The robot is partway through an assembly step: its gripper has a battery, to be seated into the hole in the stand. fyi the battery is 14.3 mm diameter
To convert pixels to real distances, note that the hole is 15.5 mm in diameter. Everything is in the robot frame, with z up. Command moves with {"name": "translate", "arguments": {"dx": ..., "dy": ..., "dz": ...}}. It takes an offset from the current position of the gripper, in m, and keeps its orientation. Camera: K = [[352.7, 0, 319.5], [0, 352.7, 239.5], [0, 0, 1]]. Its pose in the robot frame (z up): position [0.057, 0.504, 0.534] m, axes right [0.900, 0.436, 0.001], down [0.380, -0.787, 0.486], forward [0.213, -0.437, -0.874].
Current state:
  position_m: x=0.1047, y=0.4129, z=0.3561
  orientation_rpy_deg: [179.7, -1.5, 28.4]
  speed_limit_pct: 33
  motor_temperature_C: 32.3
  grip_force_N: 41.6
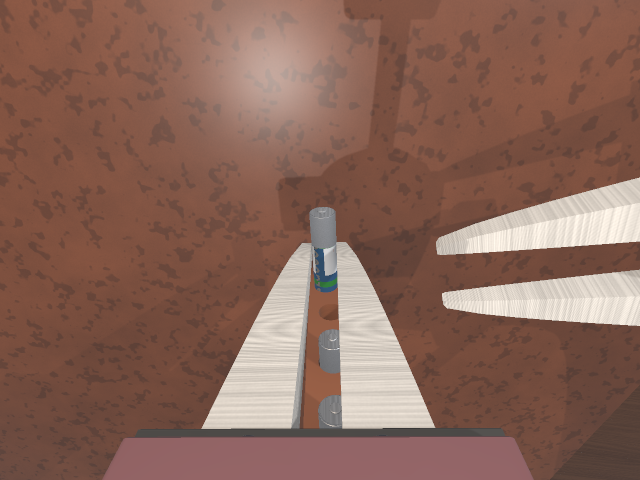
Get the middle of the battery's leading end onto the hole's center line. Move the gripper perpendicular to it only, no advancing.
{"name": "translate", "arguments": {"dx": 0.0021, "dy": 0.0011, "dz": 0.0050}}
